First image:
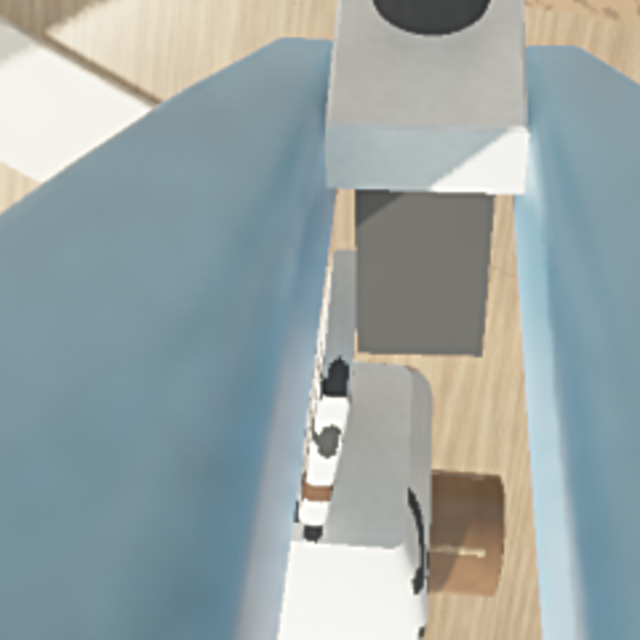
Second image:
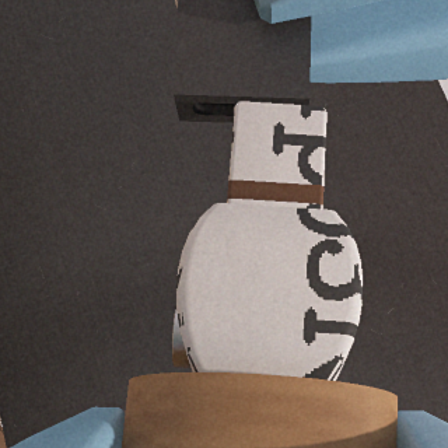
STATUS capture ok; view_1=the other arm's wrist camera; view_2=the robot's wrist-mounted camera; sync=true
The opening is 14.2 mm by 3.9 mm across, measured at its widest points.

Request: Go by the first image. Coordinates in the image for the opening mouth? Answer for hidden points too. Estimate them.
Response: [423, 240]
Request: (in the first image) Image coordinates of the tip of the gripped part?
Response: [341, 320]
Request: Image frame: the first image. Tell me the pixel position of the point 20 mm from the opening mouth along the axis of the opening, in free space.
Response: [418, 393]
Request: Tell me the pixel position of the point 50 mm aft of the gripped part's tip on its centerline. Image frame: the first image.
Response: [288, 616]
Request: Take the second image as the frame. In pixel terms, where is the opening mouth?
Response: [242, 110]
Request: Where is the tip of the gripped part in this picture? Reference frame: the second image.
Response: [281, 108]
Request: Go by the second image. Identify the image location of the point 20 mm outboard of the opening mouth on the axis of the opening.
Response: [237, 245]
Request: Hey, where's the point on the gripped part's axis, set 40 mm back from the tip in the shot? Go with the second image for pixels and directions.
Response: [262, 397]
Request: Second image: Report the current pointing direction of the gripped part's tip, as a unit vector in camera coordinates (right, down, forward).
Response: [0.06, -0.96, 0.28]
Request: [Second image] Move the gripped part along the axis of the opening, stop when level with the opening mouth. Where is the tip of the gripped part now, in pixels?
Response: [281, 93]
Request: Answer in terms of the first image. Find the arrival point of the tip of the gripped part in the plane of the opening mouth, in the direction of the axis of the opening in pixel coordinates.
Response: [341, 302]
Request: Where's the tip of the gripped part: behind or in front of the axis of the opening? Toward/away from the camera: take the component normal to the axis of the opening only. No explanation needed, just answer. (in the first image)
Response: In front
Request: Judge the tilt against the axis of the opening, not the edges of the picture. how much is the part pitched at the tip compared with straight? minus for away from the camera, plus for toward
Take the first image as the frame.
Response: +2°
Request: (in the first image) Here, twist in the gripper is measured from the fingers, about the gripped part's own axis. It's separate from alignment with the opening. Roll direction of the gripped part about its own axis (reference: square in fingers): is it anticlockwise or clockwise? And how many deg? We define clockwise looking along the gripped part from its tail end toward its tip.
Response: 0°
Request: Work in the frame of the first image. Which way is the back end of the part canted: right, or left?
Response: It's canted left.
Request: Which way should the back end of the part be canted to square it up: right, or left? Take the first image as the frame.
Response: It should be canted right.
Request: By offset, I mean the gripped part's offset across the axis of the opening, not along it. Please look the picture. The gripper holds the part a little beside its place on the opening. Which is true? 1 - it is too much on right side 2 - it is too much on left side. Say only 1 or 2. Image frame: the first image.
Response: 2
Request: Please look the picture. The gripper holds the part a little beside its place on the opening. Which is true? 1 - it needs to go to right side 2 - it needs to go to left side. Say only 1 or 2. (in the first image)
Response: 1
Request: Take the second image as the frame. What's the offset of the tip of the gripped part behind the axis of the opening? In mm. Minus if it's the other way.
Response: -5.6
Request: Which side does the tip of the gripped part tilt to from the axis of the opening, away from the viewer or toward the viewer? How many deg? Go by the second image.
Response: Away, 7°
